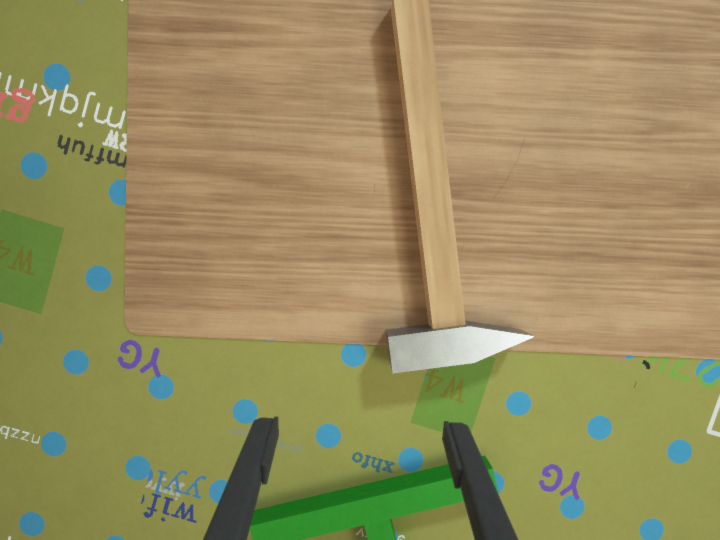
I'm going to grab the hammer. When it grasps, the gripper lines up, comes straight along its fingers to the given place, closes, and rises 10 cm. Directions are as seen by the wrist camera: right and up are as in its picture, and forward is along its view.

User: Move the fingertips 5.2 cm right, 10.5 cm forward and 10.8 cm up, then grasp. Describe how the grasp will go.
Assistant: The fingers miss it, and close on air.

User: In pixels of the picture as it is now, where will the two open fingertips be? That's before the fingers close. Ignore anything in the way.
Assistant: [410, 158] and [505, 161]

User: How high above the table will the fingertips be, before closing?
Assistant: 2.8 cm
